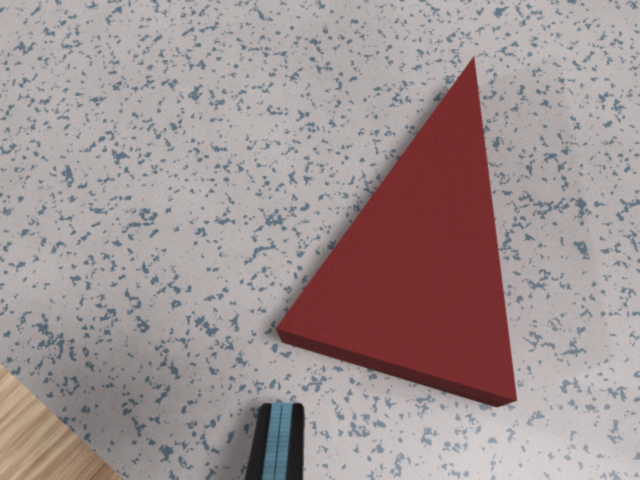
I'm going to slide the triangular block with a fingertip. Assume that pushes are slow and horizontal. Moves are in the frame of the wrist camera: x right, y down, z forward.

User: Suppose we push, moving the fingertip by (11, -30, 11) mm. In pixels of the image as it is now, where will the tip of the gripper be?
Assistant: (326, 281)

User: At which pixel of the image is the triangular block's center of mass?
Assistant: (419, 259)

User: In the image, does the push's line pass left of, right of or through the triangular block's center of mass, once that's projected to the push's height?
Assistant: Left of it

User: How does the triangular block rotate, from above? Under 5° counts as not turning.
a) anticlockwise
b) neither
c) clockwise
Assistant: c
